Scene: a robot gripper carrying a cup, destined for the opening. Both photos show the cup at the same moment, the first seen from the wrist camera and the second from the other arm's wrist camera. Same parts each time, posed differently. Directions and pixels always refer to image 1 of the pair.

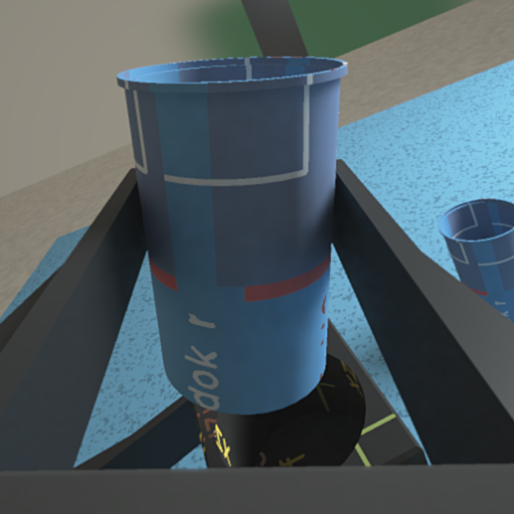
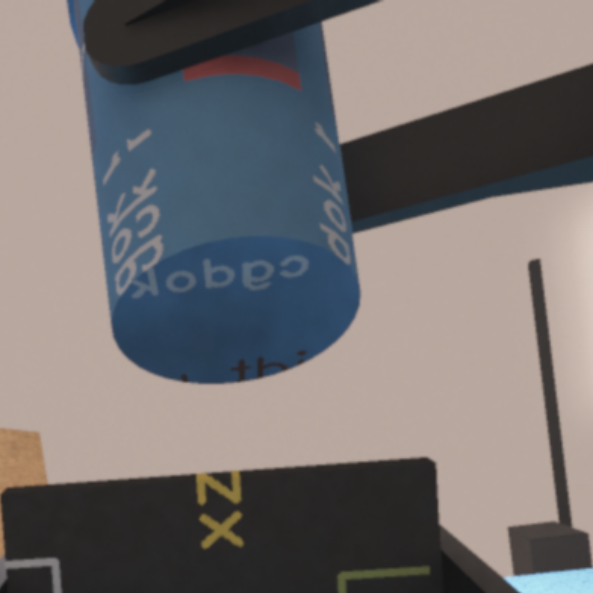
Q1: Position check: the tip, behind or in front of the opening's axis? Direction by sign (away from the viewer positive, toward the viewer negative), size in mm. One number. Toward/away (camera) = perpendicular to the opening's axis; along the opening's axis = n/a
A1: 0
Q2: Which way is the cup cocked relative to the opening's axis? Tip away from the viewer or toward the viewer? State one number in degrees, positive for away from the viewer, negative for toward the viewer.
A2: -2
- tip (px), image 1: (243, 352)
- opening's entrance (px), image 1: (287, 411)
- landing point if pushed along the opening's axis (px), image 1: (276, 418)

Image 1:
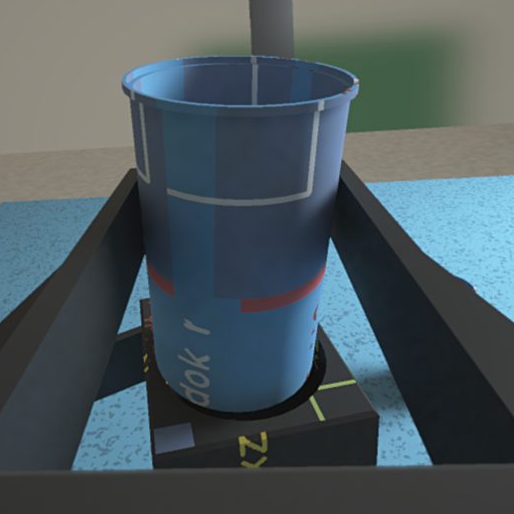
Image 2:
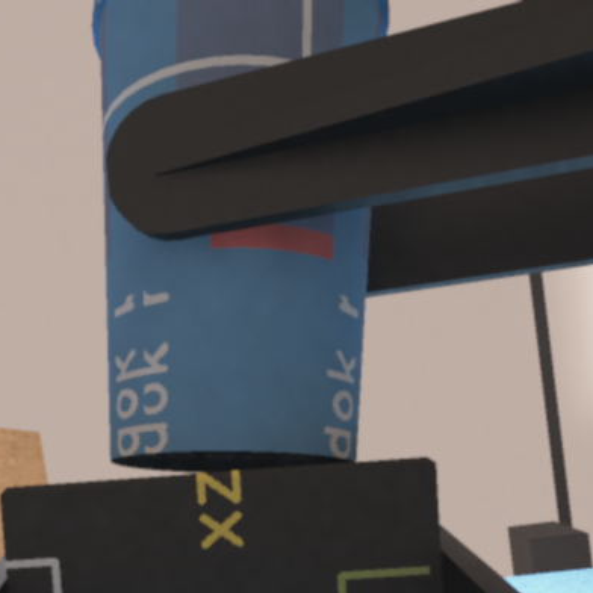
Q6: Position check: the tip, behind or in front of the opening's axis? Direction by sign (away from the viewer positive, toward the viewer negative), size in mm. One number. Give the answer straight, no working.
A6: 1
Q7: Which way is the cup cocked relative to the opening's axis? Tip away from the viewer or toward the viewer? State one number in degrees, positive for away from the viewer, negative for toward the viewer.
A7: 4
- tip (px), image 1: (233, 346)
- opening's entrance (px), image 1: (243, 355)
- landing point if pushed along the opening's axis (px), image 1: (233, 352)

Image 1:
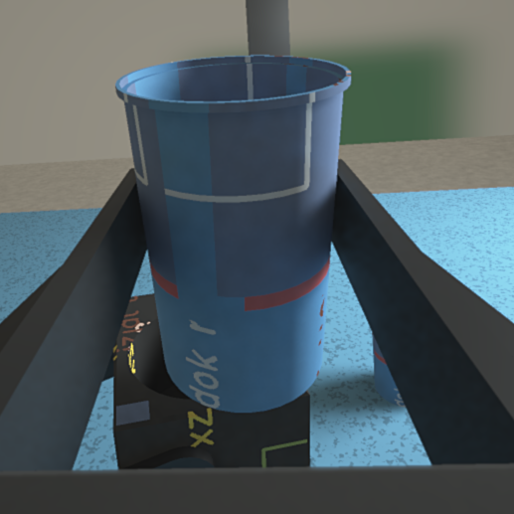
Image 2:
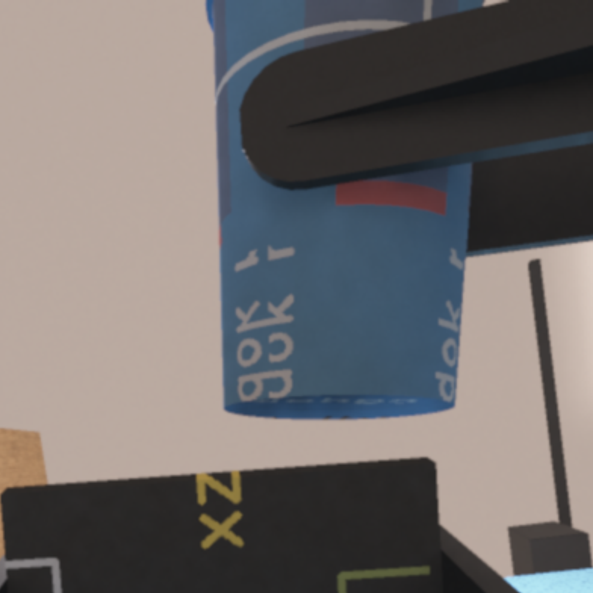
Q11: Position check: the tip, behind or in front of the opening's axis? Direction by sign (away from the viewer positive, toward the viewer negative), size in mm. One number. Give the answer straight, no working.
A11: -19
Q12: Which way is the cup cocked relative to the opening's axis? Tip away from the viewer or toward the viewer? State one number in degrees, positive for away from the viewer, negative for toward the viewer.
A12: 5
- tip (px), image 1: (242, 347)
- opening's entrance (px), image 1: (200, 346)
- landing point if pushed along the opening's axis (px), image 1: (244, 383)

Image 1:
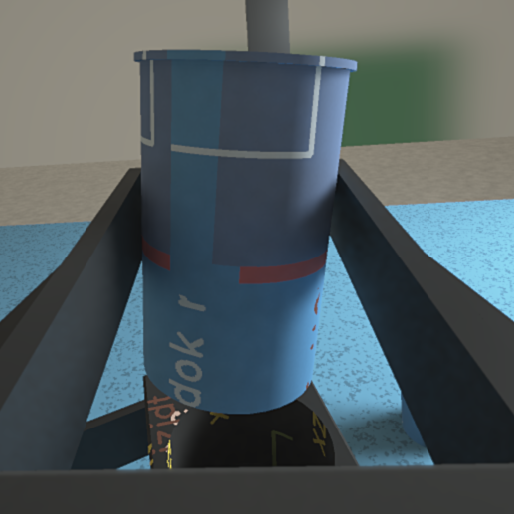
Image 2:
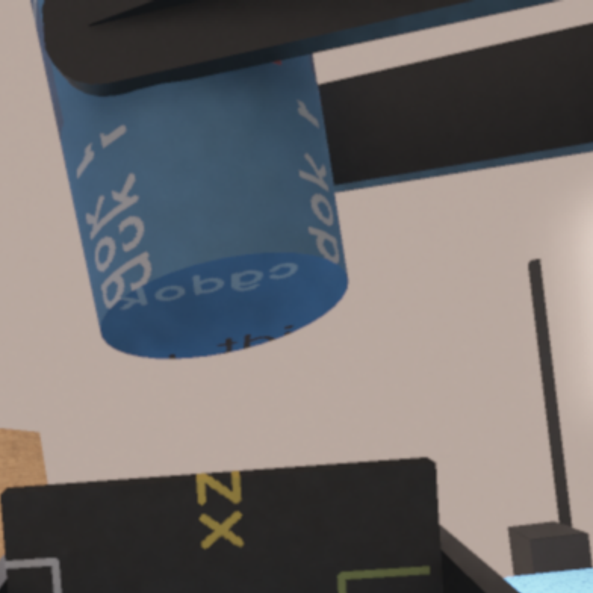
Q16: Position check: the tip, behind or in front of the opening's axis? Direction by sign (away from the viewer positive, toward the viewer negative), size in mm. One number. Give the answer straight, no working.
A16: 1
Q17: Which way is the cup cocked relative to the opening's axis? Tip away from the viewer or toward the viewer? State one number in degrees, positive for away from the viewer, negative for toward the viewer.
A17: -8
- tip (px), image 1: (227, 358)
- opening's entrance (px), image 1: (249, 446)
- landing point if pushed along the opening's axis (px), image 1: (232, 445)

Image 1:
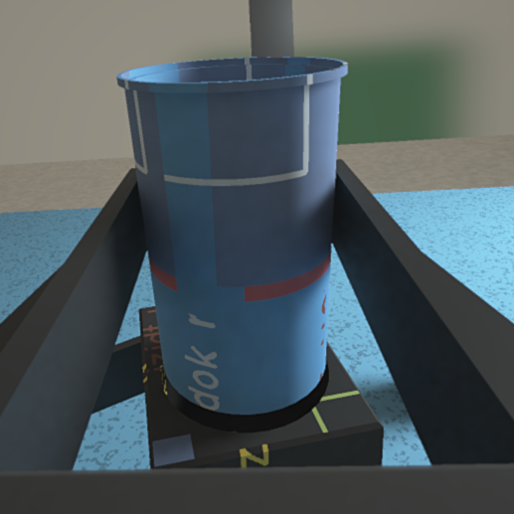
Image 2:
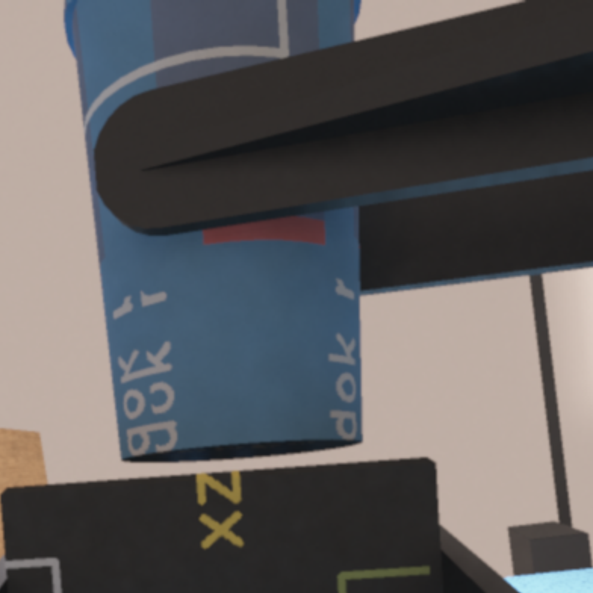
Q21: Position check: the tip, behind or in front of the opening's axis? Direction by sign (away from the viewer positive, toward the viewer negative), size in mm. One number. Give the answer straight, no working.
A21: 0
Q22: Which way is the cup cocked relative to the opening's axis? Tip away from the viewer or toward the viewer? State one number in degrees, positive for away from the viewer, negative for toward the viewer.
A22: 0
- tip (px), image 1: (243, 352)
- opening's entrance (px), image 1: (244, 365)
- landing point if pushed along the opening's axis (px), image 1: (244, 365)
